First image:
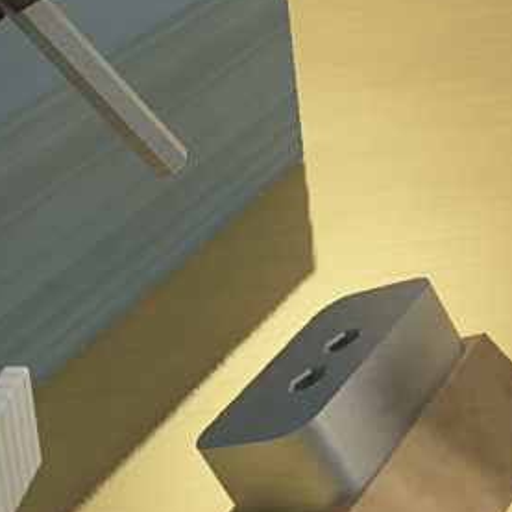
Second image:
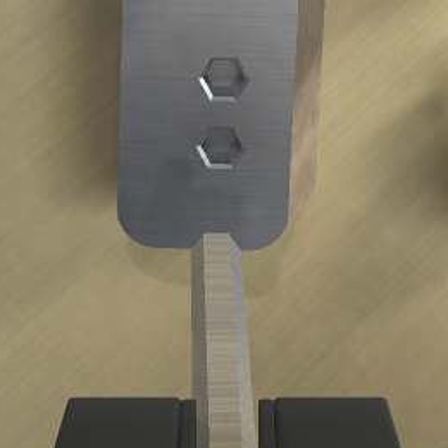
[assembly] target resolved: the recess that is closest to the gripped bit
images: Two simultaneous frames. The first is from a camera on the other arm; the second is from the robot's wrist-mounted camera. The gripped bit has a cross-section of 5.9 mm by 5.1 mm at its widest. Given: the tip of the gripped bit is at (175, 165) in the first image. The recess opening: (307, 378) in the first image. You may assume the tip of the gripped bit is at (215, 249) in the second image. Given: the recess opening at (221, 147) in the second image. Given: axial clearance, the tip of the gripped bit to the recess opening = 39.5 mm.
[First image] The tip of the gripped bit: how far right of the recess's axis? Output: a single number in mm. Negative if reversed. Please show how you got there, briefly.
Tip at (175, 165), recess at (307, 378)
Gap along the axis ≈ 39.5 mm
Pushed straight in, it lands at (304, 378)
Its miss has a component of 3.2 px left
Scale that way ≈ 6.28 px/mm
Offset = 3.2 / 6.28 = 0.5 mm
Answer: -0.5
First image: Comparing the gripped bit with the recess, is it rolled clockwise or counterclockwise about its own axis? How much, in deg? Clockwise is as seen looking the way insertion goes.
Counterclockwise, 2°
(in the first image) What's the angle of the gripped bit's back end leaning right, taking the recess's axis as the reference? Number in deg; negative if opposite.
-11
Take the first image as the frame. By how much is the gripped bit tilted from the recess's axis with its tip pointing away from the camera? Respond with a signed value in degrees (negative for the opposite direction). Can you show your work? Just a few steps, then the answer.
If it were straight, the gripped bit would be seen about 83° from end-on
It's seen about 70° from end-on
Its back end leans 83 - 70 = 13° closer to the camera, so its tip points farther from the camera
Answer: 13
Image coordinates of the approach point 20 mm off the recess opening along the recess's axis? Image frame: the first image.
(244, 274)
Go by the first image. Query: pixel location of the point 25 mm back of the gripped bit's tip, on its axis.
(57, 38)
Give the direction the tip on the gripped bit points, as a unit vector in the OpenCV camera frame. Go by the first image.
[0.55, 0.64, 0.53]
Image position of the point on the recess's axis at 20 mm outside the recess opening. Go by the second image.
(222, 192)
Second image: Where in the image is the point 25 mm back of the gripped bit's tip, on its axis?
(223, 424)
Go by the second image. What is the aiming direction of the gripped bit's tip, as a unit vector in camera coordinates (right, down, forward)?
[-0.04, -0.42, 0.91]
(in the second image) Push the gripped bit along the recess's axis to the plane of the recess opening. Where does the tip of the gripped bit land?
(215, 146)
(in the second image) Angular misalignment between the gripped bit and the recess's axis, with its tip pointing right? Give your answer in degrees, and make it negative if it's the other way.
-2
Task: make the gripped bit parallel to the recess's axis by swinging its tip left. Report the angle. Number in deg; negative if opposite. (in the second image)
-2
